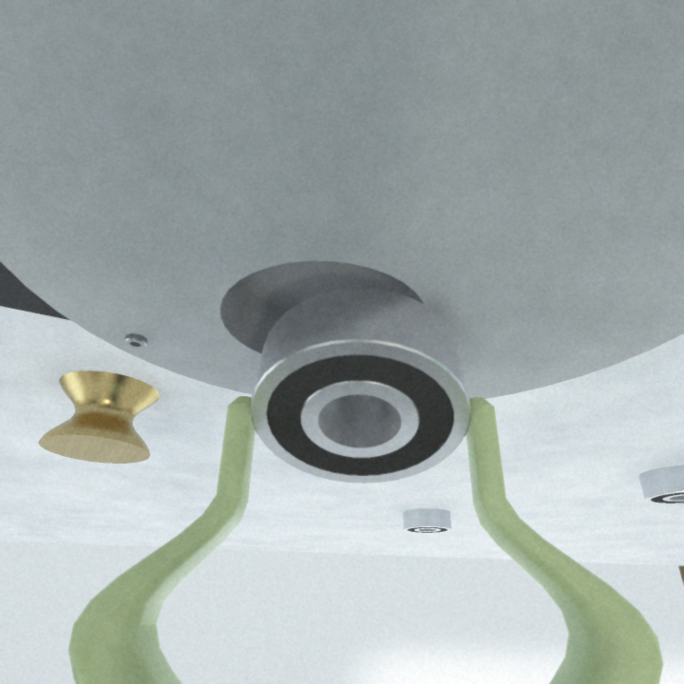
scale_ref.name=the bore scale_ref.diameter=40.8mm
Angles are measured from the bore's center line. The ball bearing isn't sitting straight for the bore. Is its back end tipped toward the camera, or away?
Toward

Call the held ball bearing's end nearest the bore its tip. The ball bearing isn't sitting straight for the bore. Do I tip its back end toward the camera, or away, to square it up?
Away

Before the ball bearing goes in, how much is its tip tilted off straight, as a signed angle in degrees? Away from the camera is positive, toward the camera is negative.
+20°

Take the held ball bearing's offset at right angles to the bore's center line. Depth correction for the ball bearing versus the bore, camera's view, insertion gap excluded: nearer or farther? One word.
nearer

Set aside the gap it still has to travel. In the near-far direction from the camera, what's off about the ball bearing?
It's too far from the camera.

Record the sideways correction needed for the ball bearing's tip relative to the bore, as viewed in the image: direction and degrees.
Left, 2°

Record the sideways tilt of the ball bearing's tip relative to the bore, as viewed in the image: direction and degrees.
Right, 2°

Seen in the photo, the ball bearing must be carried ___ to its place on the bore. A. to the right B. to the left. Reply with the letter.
B

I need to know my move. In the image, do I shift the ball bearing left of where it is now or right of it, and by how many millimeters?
Left of it, 7.6 mm

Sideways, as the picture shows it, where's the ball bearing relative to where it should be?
Too far right
